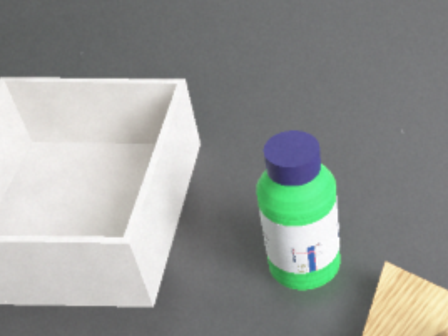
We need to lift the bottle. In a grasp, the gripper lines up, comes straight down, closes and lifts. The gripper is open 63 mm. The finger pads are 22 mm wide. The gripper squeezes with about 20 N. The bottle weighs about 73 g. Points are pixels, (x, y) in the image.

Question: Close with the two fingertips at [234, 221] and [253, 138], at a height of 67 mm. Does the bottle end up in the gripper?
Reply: No.
